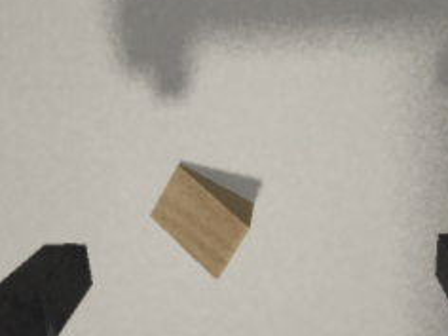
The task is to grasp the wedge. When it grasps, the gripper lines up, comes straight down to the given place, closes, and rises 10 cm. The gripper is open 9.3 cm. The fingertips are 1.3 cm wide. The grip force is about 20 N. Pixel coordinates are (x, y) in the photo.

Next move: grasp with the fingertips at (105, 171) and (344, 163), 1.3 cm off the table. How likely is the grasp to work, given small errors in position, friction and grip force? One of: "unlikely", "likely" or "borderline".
unlikely
